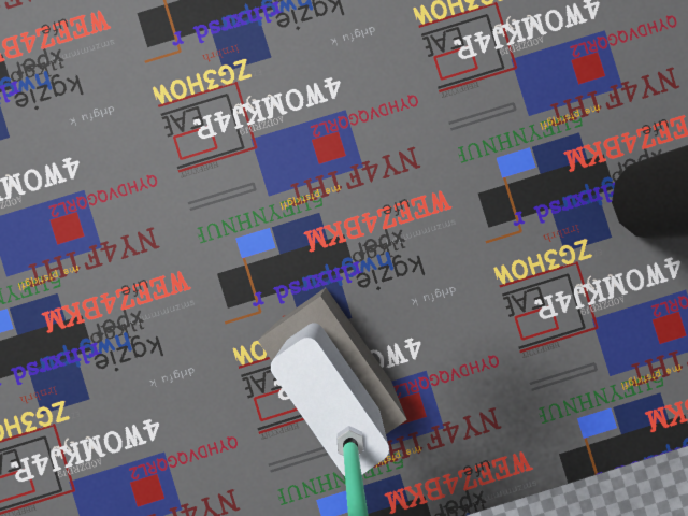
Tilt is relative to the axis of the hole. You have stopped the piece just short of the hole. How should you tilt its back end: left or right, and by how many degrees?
Left, 2.0°
